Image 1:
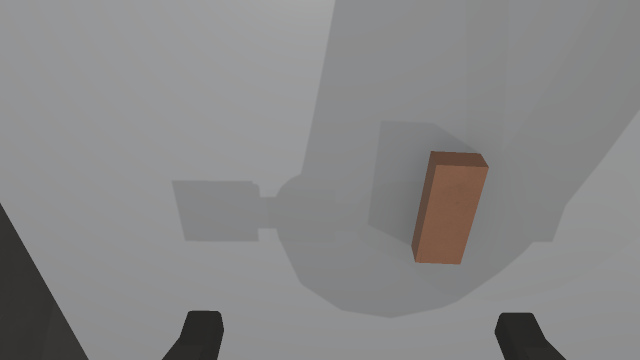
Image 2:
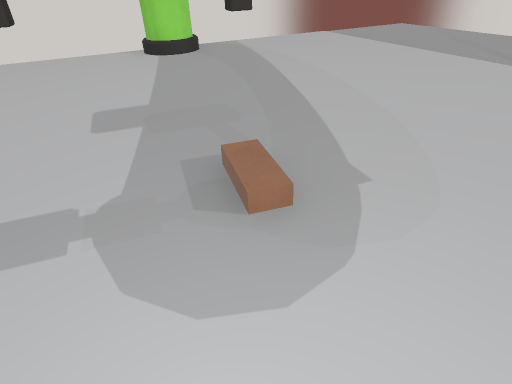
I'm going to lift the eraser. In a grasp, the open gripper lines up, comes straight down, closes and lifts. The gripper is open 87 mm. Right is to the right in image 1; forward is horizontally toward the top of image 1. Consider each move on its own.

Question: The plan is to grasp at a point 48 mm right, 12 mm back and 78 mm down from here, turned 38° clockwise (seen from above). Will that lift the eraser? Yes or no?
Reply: Yes

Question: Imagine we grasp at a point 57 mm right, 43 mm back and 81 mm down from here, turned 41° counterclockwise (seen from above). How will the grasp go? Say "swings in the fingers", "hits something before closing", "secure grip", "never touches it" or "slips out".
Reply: slips out

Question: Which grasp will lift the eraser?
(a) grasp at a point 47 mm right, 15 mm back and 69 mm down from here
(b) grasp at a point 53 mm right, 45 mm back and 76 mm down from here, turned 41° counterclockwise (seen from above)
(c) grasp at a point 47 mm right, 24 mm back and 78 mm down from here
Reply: (c)
